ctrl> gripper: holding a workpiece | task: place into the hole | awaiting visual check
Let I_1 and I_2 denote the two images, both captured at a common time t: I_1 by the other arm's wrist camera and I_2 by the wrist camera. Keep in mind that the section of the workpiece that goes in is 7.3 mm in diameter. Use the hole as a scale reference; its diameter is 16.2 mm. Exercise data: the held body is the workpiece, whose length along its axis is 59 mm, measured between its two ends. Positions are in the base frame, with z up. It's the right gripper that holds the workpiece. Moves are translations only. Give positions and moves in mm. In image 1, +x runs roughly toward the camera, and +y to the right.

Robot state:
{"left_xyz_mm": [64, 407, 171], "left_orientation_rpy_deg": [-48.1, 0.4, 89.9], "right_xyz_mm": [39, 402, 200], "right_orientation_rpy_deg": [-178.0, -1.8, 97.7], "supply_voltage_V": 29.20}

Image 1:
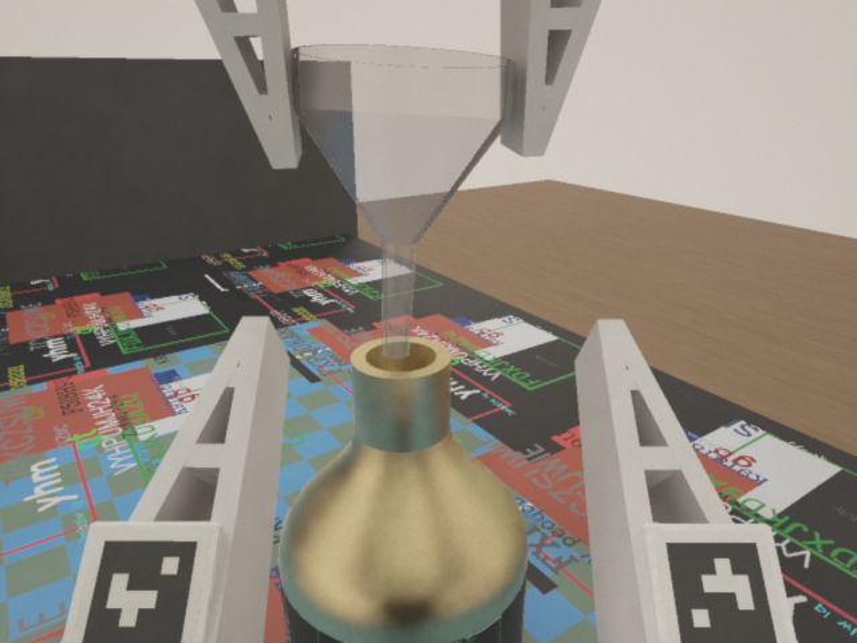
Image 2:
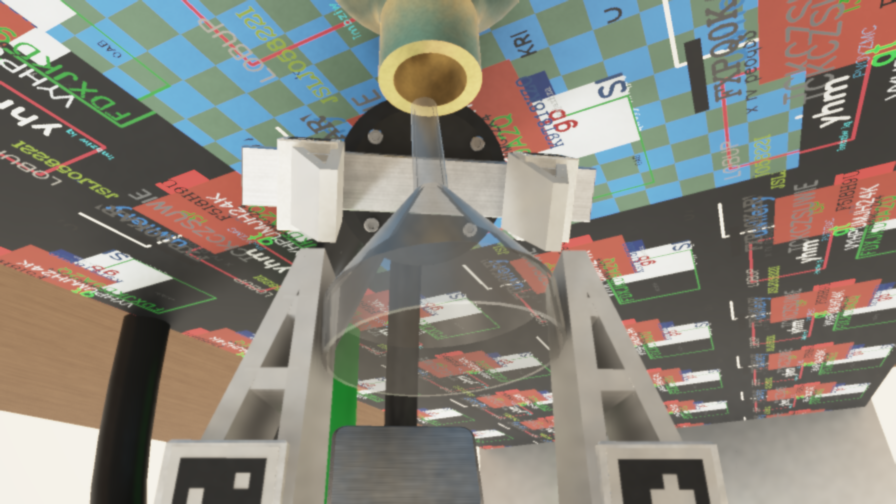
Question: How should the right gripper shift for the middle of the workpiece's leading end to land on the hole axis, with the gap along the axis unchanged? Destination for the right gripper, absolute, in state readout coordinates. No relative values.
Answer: [34, 403, 200]
